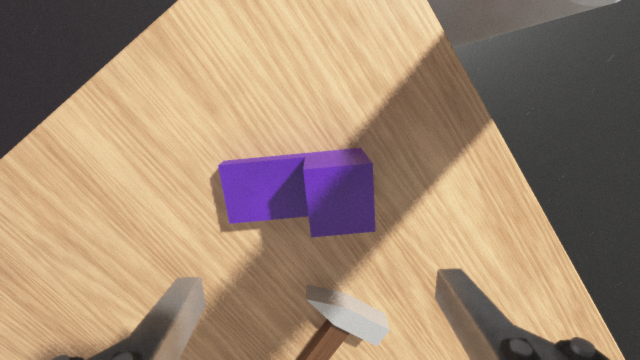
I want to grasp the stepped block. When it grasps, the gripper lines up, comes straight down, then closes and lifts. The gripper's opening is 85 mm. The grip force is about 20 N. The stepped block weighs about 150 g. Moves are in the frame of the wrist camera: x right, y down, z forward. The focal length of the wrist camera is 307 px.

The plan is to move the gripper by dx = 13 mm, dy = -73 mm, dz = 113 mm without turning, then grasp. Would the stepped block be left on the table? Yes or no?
Yes

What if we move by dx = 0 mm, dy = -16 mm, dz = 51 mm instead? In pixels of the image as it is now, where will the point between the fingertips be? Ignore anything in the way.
(320, 224)

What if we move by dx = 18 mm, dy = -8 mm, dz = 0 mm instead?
(368, 265)

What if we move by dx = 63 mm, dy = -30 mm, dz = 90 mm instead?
(415, 194)

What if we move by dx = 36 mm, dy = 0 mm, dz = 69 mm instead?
(381, 247)

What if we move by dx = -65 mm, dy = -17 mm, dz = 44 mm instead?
(193, 224)

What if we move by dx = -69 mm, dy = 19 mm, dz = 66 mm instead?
(201, 281)

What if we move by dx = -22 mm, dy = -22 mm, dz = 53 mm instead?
(278, 213)
